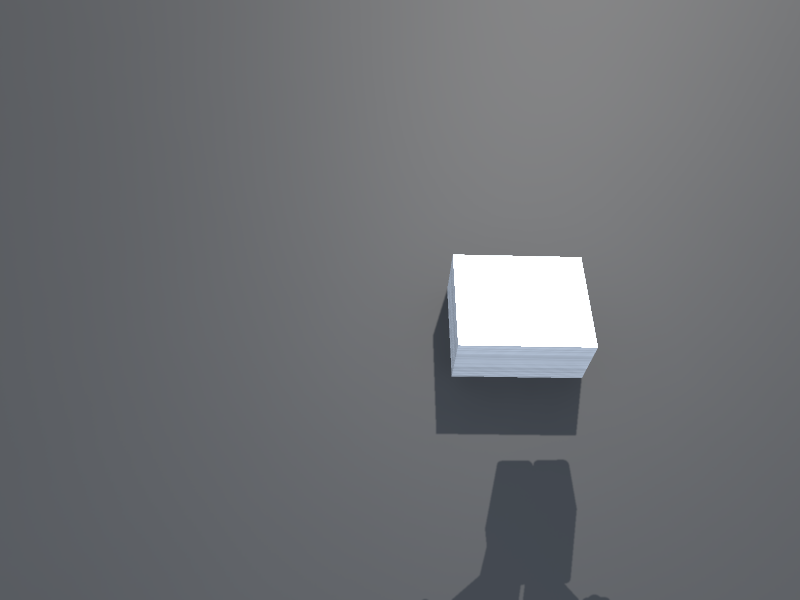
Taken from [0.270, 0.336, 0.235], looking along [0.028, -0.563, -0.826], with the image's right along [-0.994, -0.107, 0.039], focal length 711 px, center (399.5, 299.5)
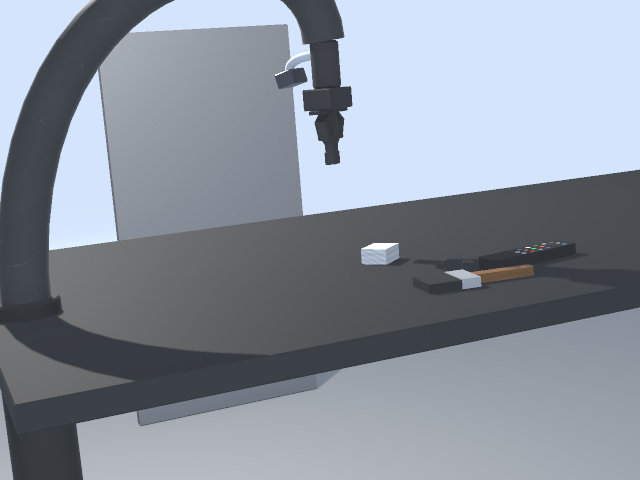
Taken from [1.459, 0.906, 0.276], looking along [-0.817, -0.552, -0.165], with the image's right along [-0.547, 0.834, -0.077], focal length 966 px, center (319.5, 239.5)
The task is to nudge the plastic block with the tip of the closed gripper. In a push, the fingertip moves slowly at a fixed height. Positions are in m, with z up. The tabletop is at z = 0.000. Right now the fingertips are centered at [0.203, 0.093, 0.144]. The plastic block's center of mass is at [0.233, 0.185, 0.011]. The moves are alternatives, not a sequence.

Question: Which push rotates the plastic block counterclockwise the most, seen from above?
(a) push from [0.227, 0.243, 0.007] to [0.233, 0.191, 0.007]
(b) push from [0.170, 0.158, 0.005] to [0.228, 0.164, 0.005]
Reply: (b)

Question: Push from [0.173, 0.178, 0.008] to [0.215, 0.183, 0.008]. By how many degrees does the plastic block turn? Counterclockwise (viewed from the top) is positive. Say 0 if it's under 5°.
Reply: 0

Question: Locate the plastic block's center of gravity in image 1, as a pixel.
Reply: [517, 316]
